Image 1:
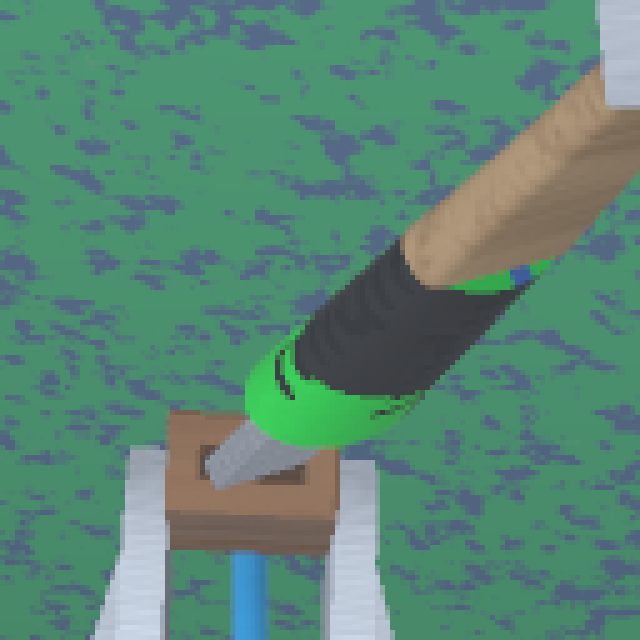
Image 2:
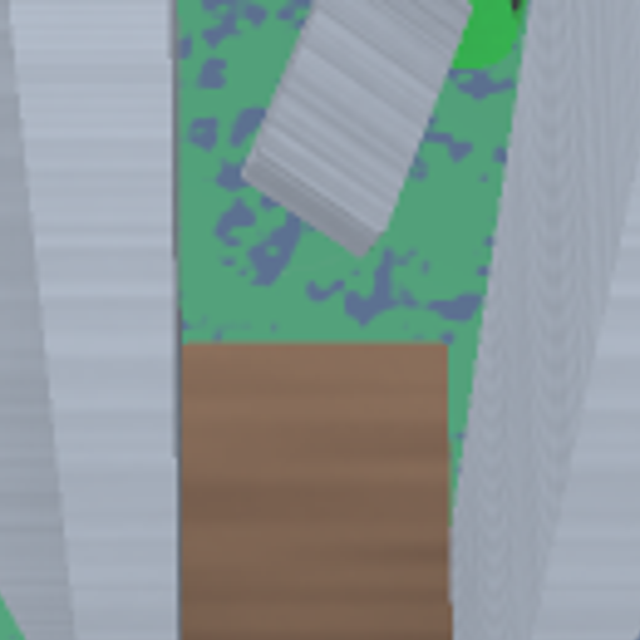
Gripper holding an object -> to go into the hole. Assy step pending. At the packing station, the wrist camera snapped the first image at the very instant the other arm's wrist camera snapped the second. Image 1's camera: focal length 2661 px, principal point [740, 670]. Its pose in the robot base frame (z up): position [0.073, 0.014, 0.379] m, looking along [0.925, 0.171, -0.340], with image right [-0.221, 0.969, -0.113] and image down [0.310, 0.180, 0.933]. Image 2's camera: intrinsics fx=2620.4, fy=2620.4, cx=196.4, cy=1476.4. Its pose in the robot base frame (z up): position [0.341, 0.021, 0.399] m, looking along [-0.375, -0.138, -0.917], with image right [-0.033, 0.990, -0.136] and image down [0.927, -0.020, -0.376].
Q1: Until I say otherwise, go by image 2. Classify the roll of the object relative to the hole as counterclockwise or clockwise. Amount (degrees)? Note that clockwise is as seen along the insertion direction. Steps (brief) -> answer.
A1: Across its leading end, its midline runs from [248, 164] to [372, 248]
Matched to the hole, that would run from [240, 187] to [381, 226]
So it's rolled about 24° counterclockwise
Answer: Counterclockwise, 24°
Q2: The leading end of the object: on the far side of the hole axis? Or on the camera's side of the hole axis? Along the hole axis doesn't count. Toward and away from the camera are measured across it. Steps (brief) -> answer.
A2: Leading end at [311, 206], hole at [311, 380]
Gap along the axis ≈ 7.9 mm
Pushed straight in, it lands at [312, 364]
Its miss has a component of 15.6 px towards the camera
Scale that way ≈ 12.14 px/mm
Offset = 15.6 / 12.14 = 1.3 mm
Answer: Camera's side
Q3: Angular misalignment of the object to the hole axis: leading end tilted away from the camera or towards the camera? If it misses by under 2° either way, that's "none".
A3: Towards
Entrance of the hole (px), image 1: [254, 463]
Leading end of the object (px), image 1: [253, 464]
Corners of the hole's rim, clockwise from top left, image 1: [201, 443], [307, 449], [306, 483], [200, 477]
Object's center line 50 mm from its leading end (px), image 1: [580, 152]
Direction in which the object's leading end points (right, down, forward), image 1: [-0.49, 0.25, 0.84]
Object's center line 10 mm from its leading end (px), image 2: [373, 53]
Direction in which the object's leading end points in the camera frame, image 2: [-0.31, 0.89, -0.33]
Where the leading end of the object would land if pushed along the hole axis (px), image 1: [252, 481]
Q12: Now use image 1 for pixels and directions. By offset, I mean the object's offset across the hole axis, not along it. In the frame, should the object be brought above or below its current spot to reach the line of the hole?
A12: Above
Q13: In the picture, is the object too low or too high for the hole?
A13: It's too low in the picture.
